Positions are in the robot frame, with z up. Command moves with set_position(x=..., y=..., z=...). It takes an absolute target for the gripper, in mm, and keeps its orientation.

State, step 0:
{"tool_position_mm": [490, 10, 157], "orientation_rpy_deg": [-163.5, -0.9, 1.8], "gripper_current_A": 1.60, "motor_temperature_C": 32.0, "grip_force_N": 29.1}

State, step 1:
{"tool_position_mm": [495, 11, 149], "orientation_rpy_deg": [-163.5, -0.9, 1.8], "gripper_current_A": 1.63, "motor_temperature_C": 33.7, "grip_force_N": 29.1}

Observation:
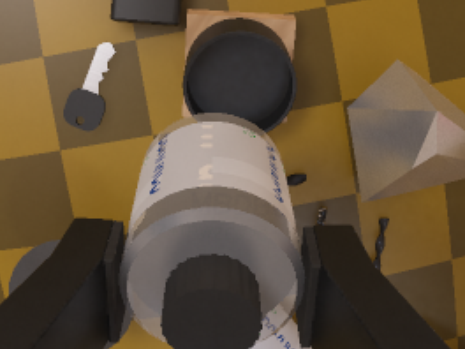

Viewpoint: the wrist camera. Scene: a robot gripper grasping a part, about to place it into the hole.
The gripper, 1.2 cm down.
set_position(x=495, y=11, z=137)
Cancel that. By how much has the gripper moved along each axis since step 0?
[5, 1, -8]
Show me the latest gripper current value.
1.63 A
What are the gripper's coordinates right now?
[495, 11, 149]
